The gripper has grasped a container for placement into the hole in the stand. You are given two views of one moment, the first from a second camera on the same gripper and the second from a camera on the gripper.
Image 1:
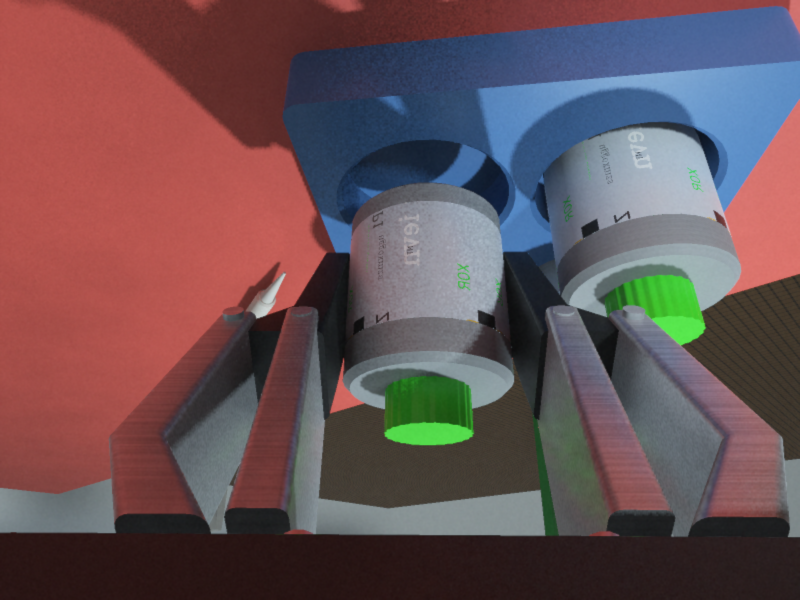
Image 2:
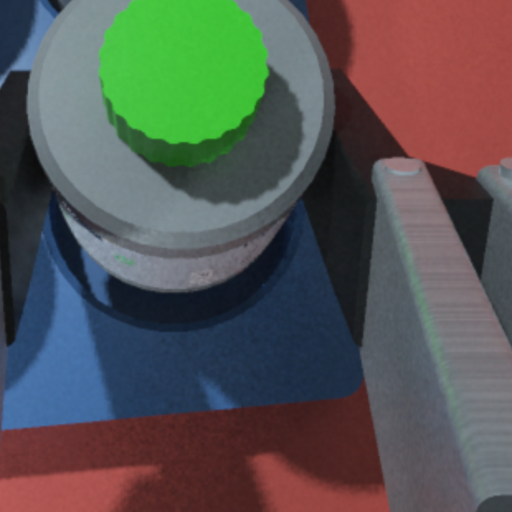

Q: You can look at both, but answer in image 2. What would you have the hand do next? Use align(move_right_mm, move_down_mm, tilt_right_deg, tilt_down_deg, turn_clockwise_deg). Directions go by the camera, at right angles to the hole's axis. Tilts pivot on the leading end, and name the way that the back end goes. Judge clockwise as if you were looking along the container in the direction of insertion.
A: align(-0.1, 1.5, 0, 0, 0)
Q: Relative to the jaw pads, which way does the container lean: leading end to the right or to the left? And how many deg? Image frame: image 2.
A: 0°
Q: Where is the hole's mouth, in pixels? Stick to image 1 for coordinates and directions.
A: [425, 203]
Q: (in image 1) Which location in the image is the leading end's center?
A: [425, 226]
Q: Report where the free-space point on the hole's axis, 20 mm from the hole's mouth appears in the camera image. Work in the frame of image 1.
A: [426, 256]
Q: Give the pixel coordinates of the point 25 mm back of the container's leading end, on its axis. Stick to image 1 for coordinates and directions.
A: [426, 294]
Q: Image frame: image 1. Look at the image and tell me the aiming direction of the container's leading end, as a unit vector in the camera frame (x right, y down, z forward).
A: [0.01, -0.88, 0.47]
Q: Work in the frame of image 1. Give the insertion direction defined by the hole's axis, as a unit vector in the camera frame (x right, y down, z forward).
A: [0.01, -0.88, 0.47]
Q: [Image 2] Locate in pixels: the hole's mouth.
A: [171, 196]
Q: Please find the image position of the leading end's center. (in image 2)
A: [172, 181]
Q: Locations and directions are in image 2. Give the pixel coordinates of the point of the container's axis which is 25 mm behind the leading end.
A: [175, 147]
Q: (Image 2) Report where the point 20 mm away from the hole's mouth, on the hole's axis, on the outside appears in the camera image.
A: [173, 173]
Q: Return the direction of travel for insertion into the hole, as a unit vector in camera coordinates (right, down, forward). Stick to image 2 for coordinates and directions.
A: [0.02, 0.28, 0.96]
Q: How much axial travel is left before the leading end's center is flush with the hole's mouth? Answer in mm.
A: 7.6 mm
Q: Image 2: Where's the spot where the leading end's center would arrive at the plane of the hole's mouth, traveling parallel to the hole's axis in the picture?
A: [172, 189]
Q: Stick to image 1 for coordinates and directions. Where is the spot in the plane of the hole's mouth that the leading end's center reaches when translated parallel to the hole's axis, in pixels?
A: [425, 206]
